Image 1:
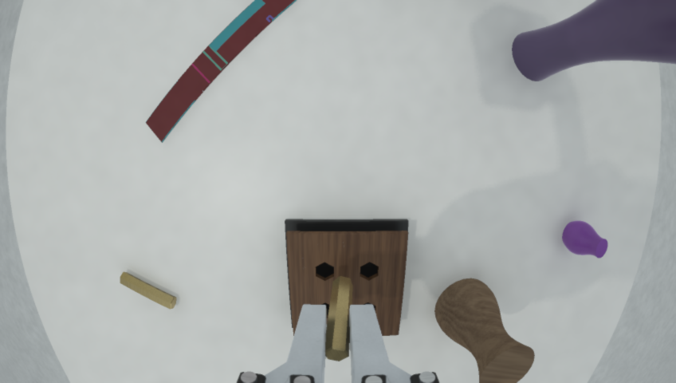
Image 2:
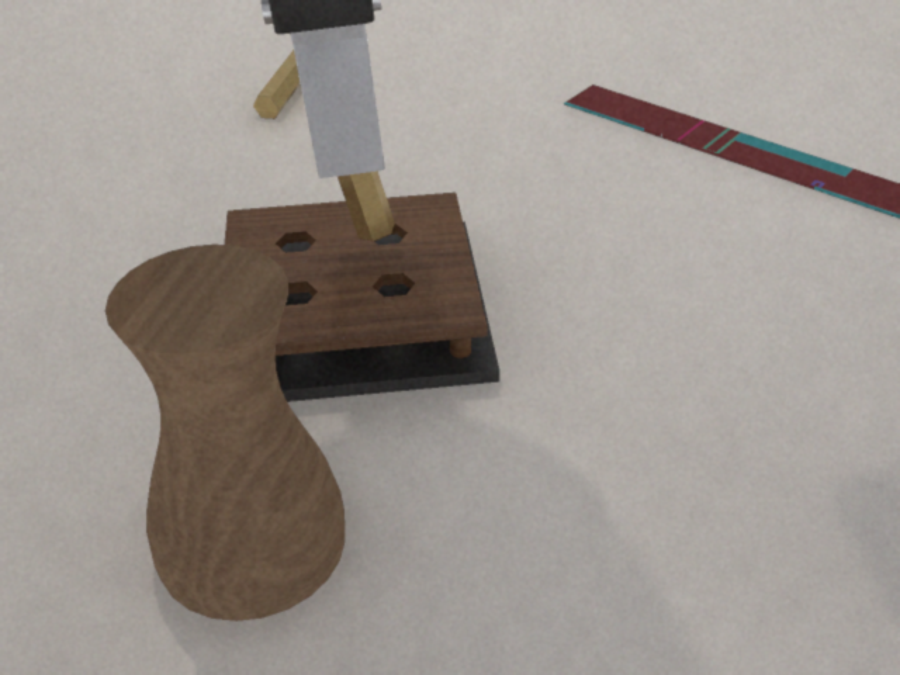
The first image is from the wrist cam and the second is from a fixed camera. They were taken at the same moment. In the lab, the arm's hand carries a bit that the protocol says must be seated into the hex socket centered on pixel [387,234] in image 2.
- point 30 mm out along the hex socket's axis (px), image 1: (321, 304)
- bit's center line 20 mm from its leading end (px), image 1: (340, 313)
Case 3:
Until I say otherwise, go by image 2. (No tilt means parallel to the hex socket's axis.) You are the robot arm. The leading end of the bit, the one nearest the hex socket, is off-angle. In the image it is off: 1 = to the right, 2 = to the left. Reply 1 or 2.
1
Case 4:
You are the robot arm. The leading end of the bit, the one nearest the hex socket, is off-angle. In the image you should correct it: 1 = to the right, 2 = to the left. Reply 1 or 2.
2
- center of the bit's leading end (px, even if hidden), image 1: (342, 282)
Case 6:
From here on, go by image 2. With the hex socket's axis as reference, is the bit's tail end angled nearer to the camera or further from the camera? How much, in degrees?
4 degrees further
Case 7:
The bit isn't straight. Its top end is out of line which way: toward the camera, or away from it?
away
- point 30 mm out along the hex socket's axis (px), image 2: (379, 127)
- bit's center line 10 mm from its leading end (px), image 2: (365, 196)
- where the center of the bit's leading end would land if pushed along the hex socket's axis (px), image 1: (342, 276)
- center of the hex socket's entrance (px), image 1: (324, 271)
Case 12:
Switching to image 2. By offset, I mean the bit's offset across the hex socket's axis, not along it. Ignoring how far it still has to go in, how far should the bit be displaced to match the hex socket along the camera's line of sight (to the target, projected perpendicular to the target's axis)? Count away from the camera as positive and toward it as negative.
+8.8 mm
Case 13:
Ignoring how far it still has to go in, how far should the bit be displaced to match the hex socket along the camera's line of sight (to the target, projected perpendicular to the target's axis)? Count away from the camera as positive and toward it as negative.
+8.8 mm
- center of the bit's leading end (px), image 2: (377, 232)
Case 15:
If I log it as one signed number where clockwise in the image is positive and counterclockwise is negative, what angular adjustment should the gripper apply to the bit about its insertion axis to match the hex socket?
16°
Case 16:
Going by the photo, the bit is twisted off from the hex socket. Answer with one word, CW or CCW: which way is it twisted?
CCW
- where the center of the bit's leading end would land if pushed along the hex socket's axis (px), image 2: (379, 254)
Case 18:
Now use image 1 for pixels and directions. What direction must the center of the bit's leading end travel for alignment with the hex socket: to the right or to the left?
left
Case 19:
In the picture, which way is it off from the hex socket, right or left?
right
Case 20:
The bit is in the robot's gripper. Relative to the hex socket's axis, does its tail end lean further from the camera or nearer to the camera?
further
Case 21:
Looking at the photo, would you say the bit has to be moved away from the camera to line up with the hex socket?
No
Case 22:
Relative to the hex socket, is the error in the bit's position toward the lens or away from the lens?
Away from the lens
